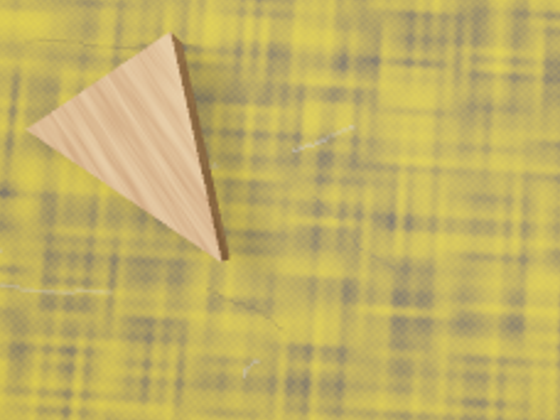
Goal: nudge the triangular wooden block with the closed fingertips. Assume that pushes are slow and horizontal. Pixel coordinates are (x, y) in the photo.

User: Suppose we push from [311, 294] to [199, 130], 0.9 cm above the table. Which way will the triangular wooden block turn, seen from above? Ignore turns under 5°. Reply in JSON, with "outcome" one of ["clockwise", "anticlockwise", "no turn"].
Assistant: {"outcome": "no turn"}
